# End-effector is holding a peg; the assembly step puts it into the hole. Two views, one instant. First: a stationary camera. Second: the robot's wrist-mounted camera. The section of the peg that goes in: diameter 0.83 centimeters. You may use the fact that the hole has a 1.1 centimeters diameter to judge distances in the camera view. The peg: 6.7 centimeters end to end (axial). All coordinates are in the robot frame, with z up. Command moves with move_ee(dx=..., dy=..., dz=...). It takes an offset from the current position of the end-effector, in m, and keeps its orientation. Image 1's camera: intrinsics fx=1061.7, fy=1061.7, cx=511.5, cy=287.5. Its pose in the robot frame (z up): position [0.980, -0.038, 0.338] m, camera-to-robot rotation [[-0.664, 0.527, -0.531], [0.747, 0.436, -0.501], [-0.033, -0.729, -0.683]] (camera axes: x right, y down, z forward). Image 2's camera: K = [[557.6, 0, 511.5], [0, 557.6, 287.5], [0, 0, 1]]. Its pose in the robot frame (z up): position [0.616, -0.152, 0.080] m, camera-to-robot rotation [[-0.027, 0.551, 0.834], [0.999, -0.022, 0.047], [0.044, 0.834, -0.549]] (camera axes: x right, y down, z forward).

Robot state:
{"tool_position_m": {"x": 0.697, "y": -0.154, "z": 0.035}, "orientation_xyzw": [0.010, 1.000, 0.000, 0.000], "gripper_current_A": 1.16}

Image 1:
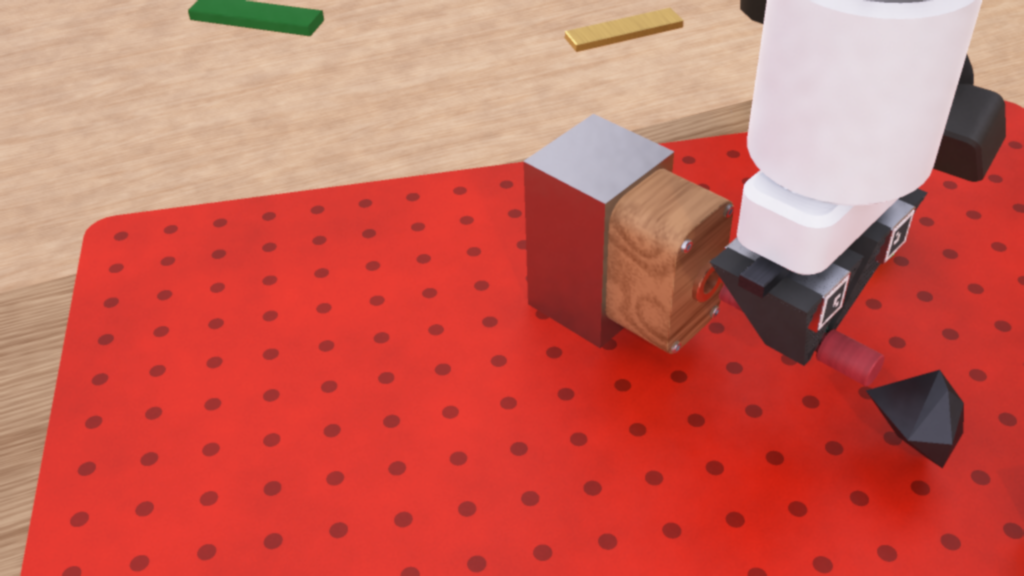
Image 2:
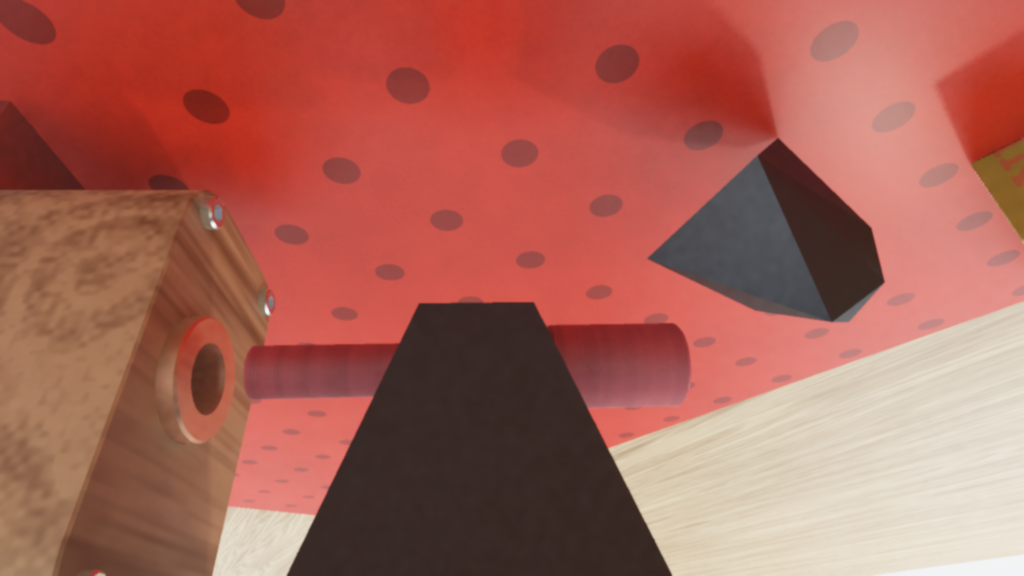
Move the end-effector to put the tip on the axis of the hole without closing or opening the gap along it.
move_ee(dx=0.000, dy=0.000, dz=0.001)
